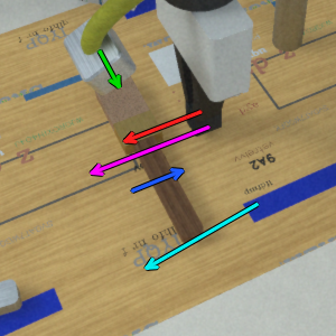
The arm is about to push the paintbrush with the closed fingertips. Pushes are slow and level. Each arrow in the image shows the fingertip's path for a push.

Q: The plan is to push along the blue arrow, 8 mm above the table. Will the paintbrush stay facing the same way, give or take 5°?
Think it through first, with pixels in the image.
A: The push goes from [132, 190] to [181, 170].
In the image, it goes mostly right.
The center of mass is at [145, 146].
The push's line passes below the center of mass.
Pushing right, below the center of mass, turns it counterclockwise.
Answer: No.
